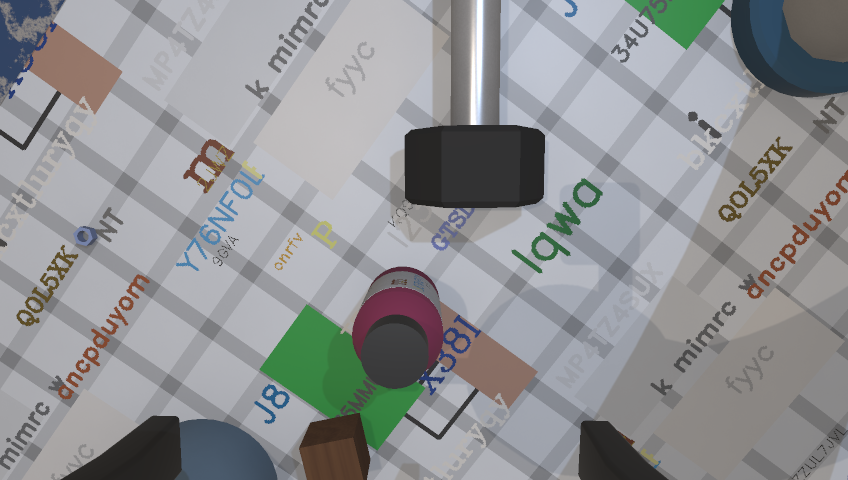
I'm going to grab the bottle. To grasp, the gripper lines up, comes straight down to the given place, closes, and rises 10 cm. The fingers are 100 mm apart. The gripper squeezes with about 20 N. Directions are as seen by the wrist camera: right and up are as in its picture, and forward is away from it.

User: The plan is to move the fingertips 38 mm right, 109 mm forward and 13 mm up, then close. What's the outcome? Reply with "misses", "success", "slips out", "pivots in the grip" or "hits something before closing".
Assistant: hits something before closing
